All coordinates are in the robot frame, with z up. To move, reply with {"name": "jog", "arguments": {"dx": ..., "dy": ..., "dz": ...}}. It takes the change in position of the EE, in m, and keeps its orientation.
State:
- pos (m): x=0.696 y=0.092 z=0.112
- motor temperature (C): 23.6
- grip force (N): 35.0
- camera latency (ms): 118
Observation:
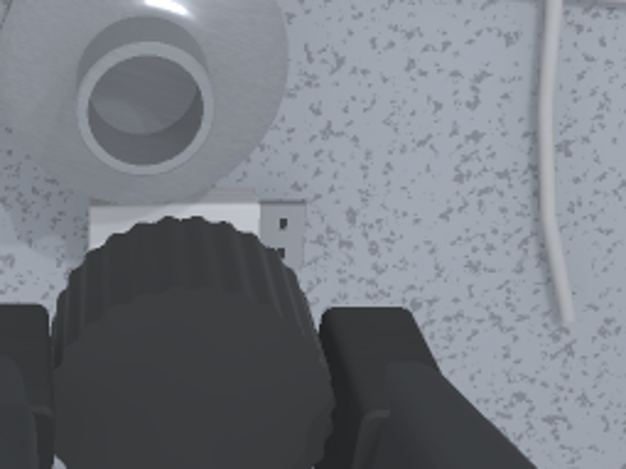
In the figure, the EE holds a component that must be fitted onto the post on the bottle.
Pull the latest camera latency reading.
118 ms

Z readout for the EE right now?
0.112

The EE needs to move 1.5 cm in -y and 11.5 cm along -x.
{"name": "jog", "arguments": {"dx": -0.115, "dy": -0.015, "dz": 0.000}}
